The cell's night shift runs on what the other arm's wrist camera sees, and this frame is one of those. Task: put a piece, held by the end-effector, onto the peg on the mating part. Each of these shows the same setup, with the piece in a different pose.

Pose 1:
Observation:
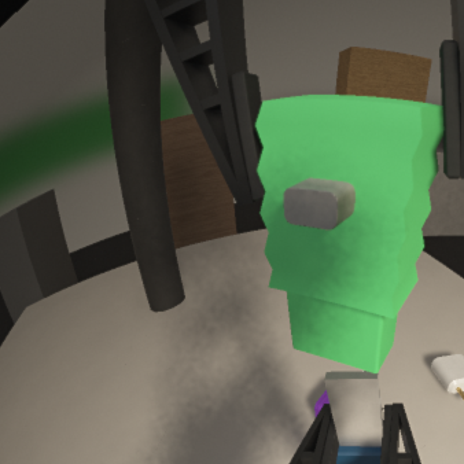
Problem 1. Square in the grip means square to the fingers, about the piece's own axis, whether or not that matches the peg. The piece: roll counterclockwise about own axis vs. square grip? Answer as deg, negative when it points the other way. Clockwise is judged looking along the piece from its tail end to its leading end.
-17
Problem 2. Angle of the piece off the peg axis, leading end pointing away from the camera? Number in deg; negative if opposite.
+8
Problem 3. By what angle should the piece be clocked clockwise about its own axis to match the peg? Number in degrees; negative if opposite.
-17
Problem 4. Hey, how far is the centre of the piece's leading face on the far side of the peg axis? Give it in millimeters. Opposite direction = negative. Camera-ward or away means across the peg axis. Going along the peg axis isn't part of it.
+2.4
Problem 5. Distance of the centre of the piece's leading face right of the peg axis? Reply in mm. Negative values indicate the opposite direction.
-0.7
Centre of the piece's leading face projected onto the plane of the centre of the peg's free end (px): (346, 368)

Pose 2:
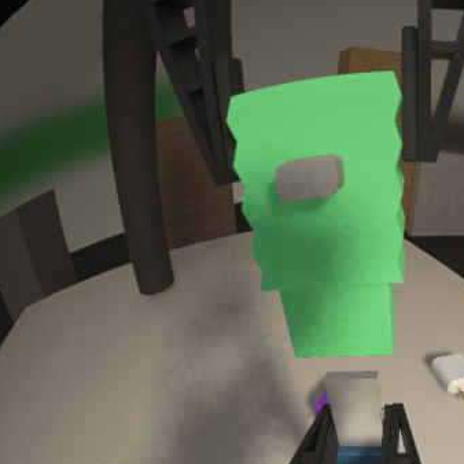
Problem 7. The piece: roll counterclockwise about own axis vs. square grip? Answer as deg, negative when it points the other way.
0
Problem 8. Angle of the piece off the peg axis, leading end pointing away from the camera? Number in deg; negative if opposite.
0
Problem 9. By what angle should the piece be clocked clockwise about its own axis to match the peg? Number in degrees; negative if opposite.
0
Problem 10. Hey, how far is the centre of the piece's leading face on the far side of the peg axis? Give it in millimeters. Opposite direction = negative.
0.0
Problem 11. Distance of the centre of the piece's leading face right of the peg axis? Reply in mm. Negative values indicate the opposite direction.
0.0
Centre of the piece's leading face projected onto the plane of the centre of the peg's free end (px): (351, 375)

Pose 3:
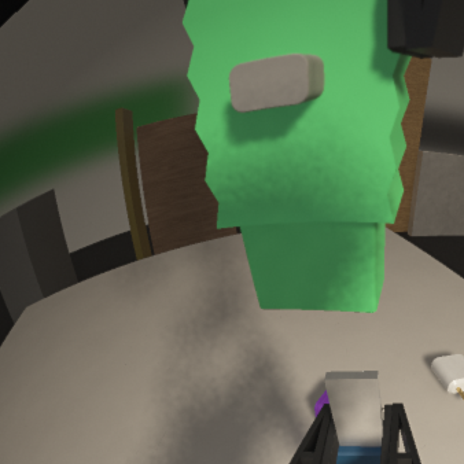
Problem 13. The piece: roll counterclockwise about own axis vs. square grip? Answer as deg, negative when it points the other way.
+29
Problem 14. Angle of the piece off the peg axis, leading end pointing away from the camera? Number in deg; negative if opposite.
+8
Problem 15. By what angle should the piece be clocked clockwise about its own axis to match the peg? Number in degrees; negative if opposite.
-3
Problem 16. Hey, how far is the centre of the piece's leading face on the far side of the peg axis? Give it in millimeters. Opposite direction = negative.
-5.5
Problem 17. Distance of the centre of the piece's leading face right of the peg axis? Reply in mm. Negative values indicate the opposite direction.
-2.8
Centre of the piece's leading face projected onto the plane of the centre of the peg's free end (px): (340, 394)
